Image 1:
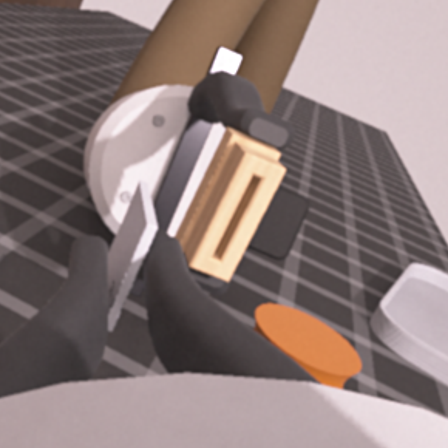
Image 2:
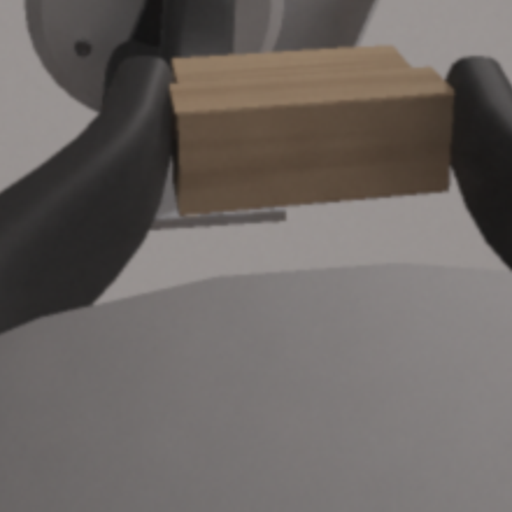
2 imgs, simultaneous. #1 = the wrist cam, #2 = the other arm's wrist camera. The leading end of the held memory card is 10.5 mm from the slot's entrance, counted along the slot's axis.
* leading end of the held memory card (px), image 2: [216, 221]
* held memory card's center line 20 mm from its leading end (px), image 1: [127, 256]
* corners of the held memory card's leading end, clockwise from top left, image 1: [139, 179], [147, 182], [110, 270], [102, 267]
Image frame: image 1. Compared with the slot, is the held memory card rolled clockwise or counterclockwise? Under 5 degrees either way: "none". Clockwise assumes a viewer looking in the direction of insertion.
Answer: none
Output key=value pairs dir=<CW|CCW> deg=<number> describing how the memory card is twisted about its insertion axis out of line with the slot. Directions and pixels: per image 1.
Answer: dir=CCW deg=2
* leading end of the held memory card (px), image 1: [124, 225]
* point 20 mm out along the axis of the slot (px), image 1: [253, 247]
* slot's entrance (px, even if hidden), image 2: [283, 86]
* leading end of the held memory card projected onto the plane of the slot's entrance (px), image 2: [224, 253]
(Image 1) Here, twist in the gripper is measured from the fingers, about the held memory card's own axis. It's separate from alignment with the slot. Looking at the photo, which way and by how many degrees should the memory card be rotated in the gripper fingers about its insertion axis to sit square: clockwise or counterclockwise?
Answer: counterclockwise, 21°
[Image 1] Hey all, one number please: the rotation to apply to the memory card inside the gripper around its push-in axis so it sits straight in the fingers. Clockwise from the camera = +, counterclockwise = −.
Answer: -21°
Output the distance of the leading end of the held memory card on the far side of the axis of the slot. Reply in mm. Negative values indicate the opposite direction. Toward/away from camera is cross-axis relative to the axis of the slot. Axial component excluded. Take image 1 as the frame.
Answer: -11.5
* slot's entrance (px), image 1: [236, 219]
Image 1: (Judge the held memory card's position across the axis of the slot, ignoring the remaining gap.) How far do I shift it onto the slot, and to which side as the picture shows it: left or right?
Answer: 26.9 mm to the right
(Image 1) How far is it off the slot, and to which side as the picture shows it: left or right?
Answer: 26.9 mm to the left
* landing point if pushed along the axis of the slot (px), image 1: [123, 212]
